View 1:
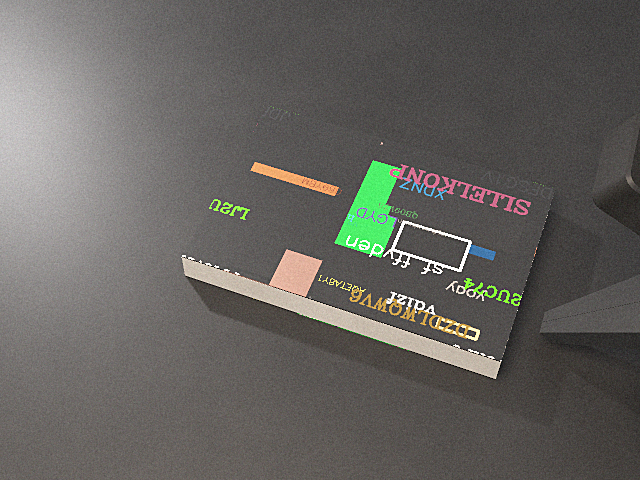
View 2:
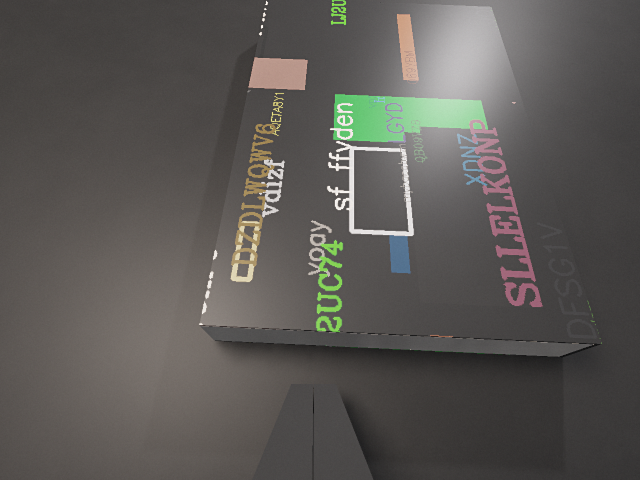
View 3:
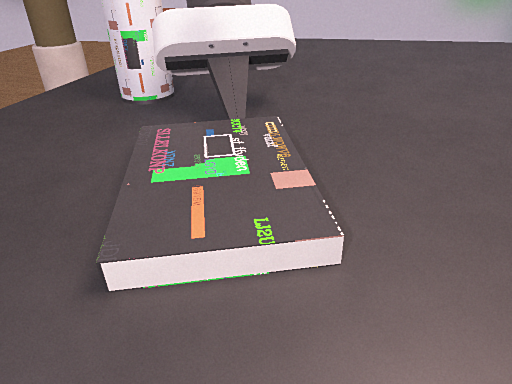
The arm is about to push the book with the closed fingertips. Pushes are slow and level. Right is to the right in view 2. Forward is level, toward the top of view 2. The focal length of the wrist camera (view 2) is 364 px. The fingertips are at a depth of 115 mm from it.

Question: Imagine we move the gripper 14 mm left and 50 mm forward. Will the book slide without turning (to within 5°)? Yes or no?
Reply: No

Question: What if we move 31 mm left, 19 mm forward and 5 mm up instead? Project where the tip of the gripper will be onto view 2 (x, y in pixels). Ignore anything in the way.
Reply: (219, 329)

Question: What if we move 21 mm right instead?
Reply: (380, 394)
